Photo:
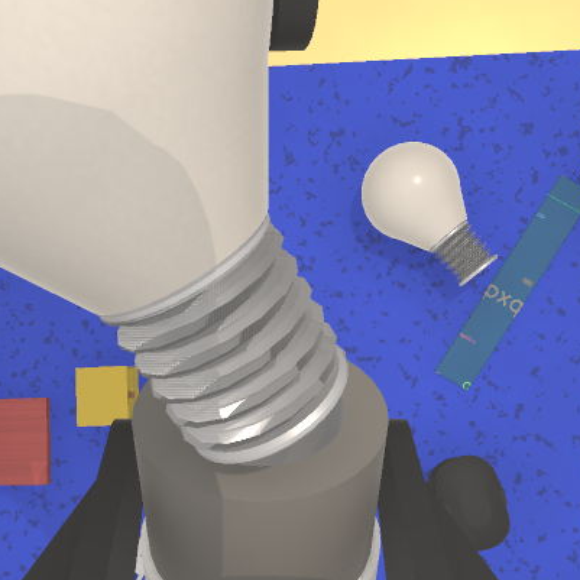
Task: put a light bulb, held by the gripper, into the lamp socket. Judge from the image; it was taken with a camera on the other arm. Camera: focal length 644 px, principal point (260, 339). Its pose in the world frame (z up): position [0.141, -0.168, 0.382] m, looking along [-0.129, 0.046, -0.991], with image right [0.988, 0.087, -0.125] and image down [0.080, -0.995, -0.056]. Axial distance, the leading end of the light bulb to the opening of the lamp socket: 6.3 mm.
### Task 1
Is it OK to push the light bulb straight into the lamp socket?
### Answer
Not yet. Swing the light bulb's rear end 27° right and 3° toward the camera, pivoting on its leading end. Shift the light bulb 1.5 mm left and 6.9 mm away from the camera. Then slide it straight in.
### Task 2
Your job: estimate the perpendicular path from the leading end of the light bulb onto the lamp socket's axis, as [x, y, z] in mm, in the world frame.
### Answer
[-2.5, 3.9, -5.4]
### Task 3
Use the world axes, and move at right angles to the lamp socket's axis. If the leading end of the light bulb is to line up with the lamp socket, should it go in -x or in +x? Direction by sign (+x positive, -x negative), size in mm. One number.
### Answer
-2.5
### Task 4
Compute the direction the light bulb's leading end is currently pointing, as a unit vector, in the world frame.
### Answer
[0.46, -0.71, -0.53]
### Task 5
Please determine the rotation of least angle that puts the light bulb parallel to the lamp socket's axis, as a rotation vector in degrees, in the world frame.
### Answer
[-1, 16, -22]
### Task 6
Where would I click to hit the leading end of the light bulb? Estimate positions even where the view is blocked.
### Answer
(270, 402)
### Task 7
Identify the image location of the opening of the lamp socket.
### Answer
(260, 406)
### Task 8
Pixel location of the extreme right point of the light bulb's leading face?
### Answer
(344, 370)
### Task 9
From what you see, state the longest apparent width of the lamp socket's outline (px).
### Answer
170
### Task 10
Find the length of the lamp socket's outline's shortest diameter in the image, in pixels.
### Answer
106
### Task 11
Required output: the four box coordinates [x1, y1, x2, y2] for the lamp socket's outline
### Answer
[175, 359, 345, 465]
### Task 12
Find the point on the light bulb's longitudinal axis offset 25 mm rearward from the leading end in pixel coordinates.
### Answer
(181, 258)
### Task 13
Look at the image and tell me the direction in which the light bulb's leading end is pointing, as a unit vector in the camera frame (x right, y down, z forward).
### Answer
[0.46, 0.77, 0.44]
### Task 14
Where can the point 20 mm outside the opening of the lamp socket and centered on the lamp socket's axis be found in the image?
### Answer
(259, 295)
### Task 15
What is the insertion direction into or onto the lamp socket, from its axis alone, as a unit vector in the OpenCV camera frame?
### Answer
[0.00, 0.84, 0.54]
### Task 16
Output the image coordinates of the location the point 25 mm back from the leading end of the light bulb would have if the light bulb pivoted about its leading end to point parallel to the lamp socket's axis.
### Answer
(271, 242)
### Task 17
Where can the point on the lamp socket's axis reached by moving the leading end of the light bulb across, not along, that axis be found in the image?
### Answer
(260, 374)
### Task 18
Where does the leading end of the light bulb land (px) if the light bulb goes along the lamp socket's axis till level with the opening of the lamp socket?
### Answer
(269, 435)
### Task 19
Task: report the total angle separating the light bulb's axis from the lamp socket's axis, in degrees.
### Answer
27
